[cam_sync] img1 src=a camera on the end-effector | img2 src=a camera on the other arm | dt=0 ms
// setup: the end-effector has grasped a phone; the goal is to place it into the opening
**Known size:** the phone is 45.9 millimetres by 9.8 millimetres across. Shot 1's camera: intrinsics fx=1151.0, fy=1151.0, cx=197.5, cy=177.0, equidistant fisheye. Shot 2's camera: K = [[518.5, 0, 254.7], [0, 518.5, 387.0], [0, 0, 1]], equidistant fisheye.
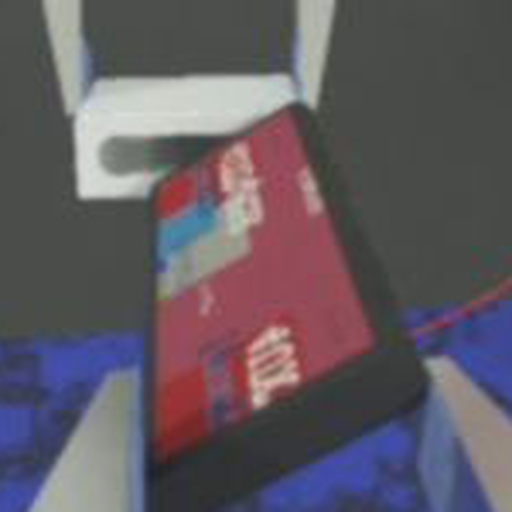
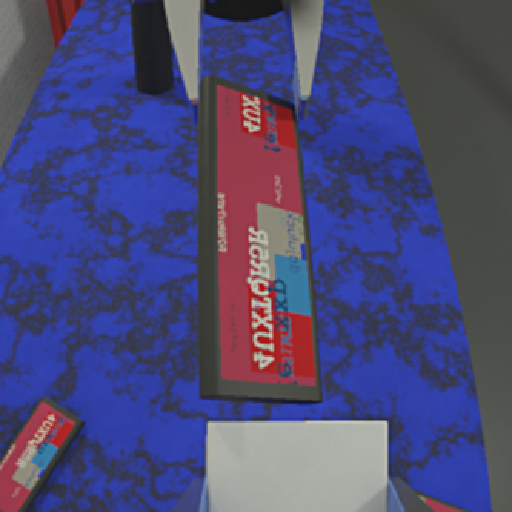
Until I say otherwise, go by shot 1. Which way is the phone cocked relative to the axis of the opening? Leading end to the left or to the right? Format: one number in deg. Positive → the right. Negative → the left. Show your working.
Leading end at (232, 157)
50 mm back along its center line: (245, 232)
If it were straight, that would be at (235, 219)
The difference has a component of 10.5 px to the right
At about 4.88 px/mm, that's 10.5 / 4.88 = 2.2 mm
Its tail end leans asin(2.2 / 50) = 3° that way, so its leading end points to the left
Answer: -3

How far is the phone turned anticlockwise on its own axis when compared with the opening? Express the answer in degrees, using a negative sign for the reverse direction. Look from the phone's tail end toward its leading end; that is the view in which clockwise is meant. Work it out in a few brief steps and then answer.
Across its leading end, its midline runs from (153, 203) to (312, 110)
Matched to the opening, that would run from (139, 160) to (324, 154)
So it's rolled about 30° anticlockwise
Answer: +30

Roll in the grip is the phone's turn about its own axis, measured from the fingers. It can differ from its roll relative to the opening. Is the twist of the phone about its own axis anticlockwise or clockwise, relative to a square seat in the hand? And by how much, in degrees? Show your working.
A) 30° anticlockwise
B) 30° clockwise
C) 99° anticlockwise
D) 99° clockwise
Across its leading end, its midline runs from (153, 203) to (312, 110)
Square in the fingers, that would run from (139, 160) to (324, 154)
So it's rolled about 30° anticlockwise
Answer: A

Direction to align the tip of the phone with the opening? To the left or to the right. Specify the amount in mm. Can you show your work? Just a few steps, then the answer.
Leading end at (232, 157), opening at (190, 155)
Gap along the axis ≈ 7.8 mm
Pushed straight in, it lands at (232, 149)
Its miss has a component of 42.0 px to the right
Scale that way ≈ 3.95 px/mm
Offset = 42.0 / 3.95 = 10.6 mm
Answer: Left, 10.6 mm

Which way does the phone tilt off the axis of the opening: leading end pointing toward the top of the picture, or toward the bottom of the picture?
Up
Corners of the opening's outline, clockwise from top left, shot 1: (97, 137), (281, 133), (282, 174), (99, 177)
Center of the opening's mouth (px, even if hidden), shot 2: (296, 423)
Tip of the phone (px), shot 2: (264, 400)
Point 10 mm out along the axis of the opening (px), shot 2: (295, 394)
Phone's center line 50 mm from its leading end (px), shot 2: (257, 262)
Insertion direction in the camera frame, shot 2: [0.00, 0.99, -0.13]
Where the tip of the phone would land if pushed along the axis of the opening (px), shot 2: (264, 423)
